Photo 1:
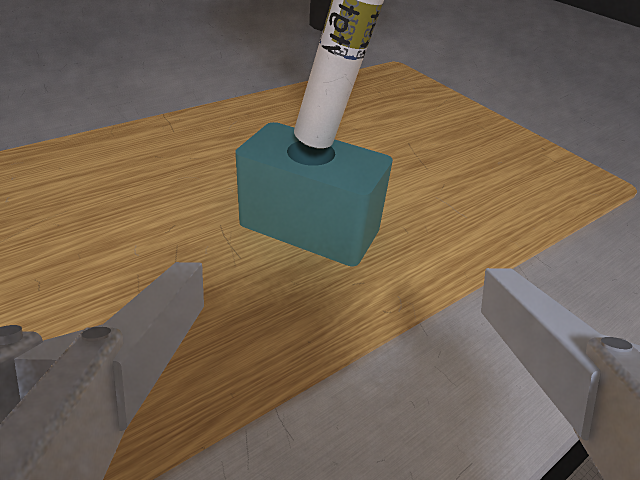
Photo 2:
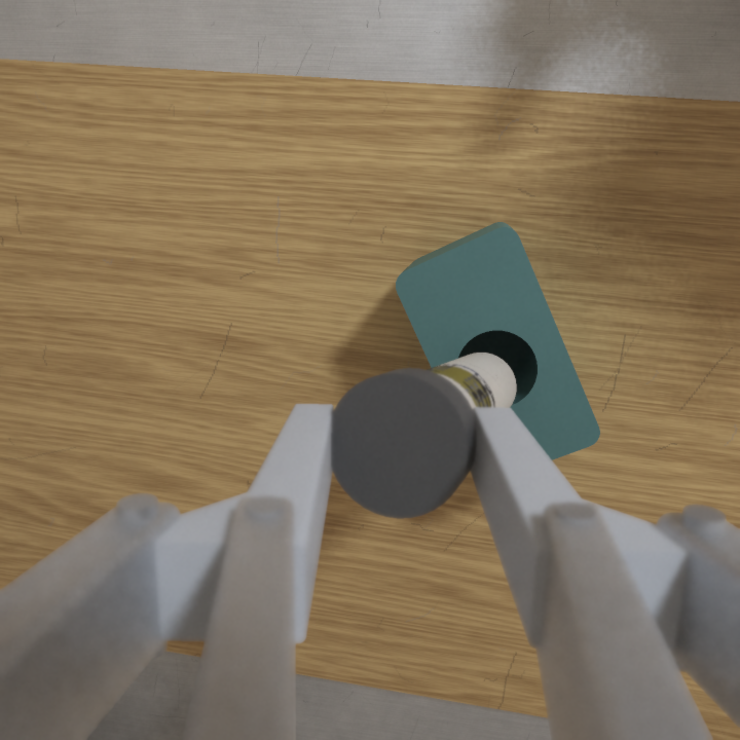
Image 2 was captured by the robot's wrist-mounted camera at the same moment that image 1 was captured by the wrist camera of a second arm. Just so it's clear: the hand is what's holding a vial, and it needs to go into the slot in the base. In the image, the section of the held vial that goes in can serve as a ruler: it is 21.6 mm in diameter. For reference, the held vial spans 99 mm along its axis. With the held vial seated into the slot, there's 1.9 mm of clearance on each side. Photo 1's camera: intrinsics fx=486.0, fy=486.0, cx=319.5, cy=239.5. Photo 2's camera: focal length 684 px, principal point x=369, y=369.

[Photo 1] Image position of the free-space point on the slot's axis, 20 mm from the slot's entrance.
x=313, y=117

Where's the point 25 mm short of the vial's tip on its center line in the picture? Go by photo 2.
x=467, y=396

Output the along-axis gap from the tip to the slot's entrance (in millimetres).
5

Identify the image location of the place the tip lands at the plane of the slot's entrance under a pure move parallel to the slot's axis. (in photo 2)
x=481, y=382

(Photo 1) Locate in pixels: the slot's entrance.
x=311, y=152

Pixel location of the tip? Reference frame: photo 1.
x=313, y=137

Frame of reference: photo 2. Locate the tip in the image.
x=481, y=386

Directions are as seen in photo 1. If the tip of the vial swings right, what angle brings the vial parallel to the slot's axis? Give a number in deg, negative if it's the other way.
+12.7

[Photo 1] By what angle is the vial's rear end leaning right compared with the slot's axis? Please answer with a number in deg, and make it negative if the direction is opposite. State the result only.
+12.7

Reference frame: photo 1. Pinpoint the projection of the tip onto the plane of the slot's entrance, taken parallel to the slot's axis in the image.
x=312, y=146

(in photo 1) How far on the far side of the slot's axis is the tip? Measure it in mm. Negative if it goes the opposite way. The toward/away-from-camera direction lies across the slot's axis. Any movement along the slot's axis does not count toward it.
+6

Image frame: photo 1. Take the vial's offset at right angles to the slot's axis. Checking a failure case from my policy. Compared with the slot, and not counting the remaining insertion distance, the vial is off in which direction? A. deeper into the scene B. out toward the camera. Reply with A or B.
A

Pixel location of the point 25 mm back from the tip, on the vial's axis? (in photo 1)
x=327, y=95

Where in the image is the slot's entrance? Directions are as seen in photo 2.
x=496, y=369

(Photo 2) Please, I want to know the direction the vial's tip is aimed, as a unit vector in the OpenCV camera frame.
[0.31, -0.08, 0.95]

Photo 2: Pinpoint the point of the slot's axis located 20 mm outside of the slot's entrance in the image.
x=498, y=386

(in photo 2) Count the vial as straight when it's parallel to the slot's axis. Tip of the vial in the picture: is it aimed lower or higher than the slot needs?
lower

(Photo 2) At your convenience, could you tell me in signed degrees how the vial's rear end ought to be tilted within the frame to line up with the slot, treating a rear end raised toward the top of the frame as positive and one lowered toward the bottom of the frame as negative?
-8.6°
